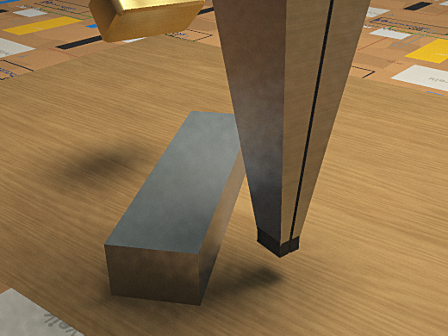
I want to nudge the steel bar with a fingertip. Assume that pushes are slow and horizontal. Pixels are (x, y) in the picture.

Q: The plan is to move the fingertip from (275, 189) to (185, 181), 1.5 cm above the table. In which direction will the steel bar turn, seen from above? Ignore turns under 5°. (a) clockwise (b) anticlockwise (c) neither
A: b
